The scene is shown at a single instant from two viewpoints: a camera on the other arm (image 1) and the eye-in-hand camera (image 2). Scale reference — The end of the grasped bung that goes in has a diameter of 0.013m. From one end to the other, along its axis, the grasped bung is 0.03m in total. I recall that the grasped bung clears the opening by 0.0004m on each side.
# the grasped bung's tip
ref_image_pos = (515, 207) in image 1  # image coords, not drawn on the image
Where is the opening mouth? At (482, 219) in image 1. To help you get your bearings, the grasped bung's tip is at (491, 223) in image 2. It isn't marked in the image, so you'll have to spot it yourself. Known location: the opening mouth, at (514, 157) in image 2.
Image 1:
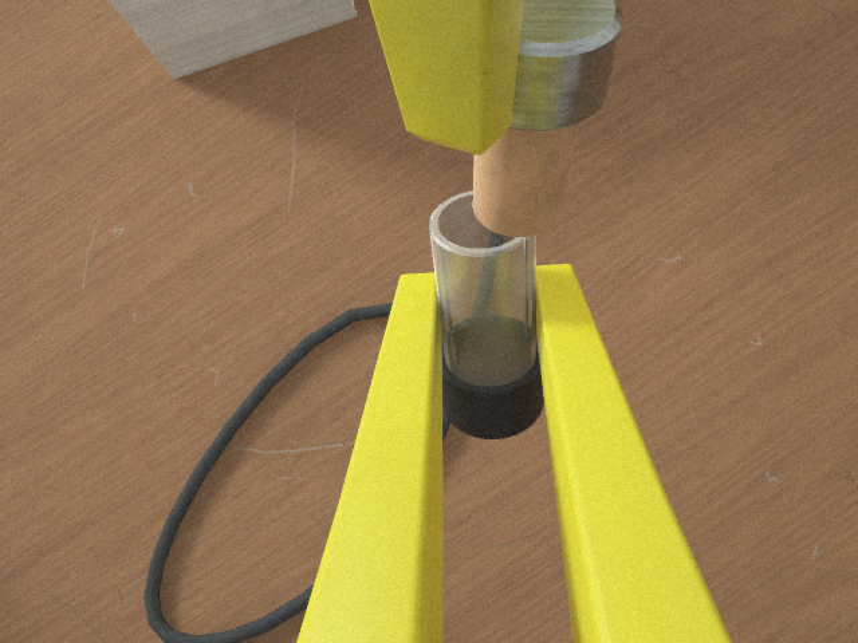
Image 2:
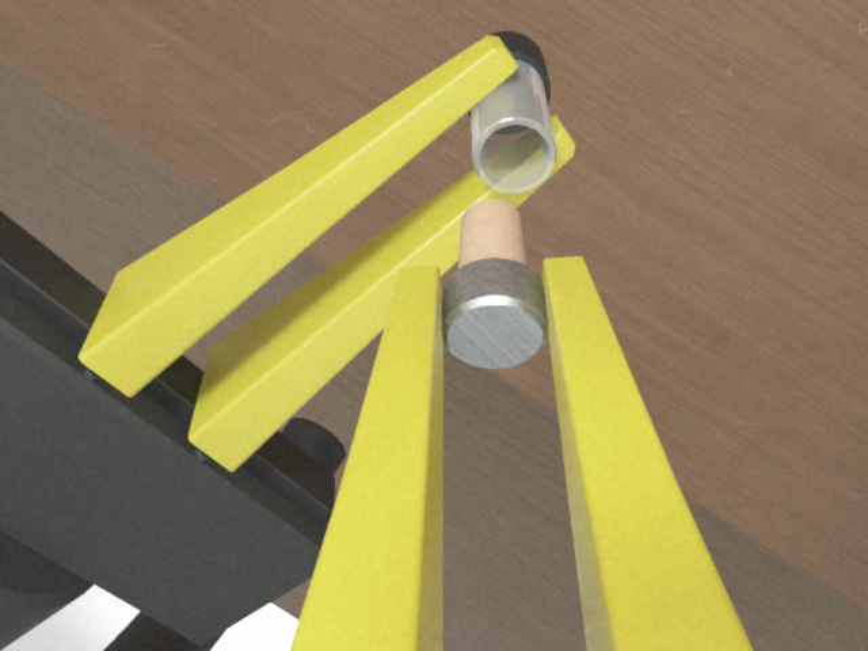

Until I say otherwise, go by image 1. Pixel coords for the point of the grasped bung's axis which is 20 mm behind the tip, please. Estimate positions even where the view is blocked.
(531, 82)

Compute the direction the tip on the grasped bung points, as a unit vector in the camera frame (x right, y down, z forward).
[-0.01, 0.64, 0.77]

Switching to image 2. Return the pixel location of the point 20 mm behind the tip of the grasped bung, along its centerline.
(493, 295)

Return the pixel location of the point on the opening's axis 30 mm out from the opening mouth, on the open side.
(524, 240)

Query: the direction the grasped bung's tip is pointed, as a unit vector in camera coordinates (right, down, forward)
[0.03, -0.73, 0.69]

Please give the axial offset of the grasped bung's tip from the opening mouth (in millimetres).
9

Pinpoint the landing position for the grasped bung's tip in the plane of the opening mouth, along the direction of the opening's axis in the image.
(489, 199)

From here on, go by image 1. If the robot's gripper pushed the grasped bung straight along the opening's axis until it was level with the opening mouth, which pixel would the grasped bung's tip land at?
(516, 257)

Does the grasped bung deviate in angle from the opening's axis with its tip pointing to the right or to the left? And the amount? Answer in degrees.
6° left

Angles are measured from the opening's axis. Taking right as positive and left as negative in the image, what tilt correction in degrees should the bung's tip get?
6°

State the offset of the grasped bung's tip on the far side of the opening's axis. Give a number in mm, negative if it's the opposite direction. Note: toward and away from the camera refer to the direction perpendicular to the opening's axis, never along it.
-9

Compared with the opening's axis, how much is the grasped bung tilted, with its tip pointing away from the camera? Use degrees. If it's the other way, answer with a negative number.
5

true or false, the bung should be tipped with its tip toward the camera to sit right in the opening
true

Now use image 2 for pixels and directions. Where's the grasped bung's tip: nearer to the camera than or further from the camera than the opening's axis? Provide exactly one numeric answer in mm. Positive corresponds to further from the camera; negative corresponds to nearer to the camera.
9

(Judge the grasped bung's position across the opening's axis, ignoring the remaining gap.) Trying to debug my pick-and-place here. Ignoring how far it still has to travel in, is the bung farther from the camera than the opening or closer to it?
Farther
